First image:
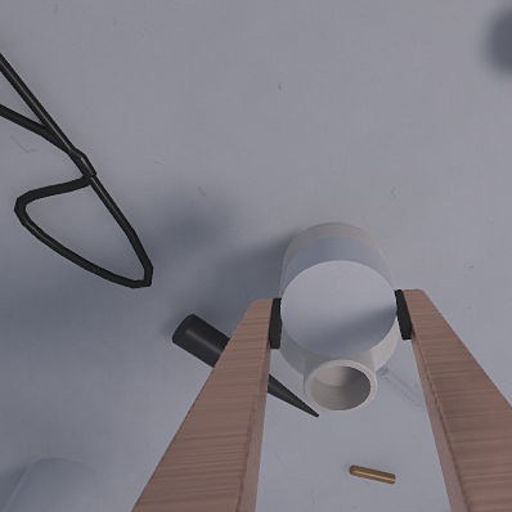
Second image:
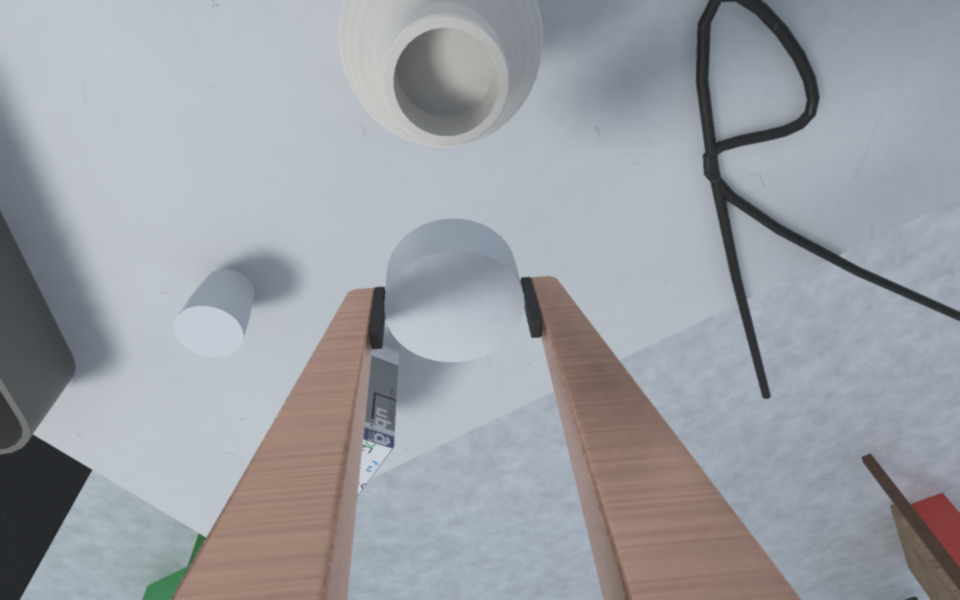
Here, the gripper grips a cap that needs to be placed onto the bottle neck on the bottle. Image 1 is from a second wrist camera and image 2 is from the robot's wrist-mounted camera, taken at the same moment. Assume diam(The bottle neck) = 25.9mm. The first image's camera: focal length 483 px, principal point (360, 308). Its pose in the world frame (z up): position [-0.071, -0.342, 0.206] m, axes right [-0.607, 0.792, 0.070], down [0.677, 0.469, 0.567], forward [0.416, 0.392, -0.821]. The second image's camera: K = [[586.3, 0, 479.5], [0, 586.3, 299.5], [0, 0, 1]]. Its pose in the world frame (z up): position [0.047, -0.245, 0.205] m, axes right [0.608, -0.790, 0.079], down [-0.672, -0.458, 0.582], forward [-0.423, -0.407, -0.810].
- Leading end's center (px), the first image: (337, 285)
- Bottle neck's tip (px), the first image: (340, 389)
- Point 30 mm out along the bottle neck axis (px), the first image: (344, 460)
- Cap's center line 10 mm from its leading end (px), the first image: (338, 303)
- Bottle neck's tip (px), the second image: (446, 84)
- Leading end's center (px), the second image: (452, 275)
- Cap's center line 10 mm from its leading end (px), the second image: (454, 299)
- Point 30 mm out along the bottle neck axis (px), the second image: (452, 138)
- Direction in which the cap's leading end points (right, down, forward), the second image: [-0.09, -0.59, 0.80]
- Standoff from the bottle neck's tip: 0.0025 m
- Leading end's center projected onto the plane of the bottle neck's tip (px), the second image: (451, 269)
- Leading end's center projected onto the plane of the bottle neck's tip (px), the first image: (337, 280)
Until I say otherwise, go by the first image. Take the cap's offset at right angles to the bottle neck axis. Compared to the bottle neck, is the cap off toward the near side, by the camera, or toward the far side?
Toward the near side, 44.0 mm.
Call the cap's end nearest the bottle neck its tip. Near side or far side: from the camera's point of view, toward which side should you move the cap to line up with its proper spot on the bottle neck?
Far side
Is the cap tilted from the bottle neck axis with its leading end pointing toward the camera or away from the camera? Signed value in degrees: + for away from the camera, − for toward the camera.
0.9
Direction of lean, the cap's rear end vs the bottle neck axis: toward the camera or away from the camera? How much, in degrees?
Toward, 0.9°
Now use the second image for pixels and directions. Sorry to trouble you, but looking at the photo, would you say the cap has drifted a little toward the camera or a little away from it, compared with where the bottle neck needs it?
away
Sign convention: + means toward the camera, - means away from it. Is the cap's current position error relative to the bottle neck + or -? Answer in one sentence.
The error is -.
